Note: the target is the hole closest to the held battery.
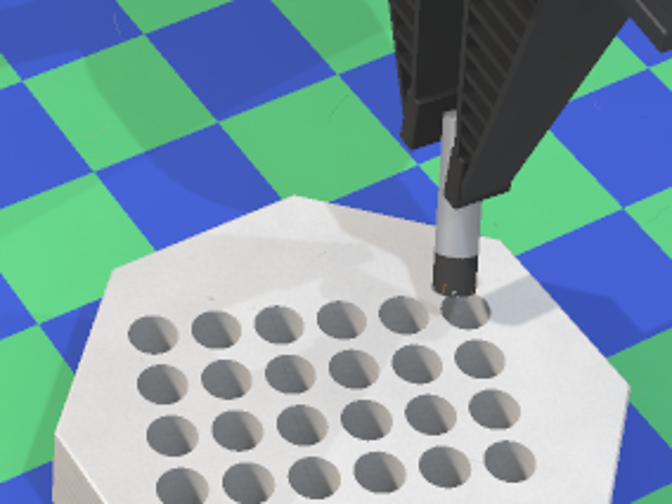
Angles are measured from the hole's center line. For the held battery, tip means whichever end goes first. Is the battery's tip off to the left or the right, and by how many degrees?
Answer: The right, 6.8°
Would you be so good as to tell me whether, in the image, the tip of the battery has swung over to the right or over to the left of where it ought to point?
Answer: It has swung 6.8° over to the right.
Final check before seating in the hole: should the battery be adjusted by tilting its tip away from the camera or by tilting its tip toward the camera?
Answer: It should be adjusted by tilting its tip 30.4° away from the camera.
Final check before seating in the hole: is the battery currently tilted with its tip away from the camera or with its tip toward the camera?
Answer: It is tilted with its tip 30.4° toward the camera.
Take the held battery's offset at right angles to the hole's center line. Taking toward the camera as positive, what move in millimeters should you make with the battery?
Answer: -3 mm
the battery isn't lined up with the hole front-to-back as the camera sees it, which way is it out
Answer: forward, toward the camera
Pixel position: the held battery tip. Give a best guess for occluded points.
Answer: (453, 291)
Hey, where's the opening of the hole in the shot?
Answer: (465, 310)
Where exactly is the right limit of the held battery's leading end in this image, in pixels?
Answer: (475, 293)
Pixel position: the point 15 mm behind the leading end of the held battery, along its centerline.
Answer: (457, 231)
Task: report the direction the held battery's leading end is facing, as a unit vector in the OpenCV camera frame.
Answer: [-0.03, 0.97, 0.25]
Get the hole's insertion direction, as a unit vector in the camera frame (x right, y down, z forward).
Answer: [-0.03, 0.70, 0.71]
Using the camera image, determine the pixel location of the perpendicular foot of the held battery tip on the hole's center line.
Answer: (470, 285)
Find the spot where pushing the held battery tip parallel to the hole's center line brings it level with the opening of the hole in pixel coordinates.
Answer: (449, 316)
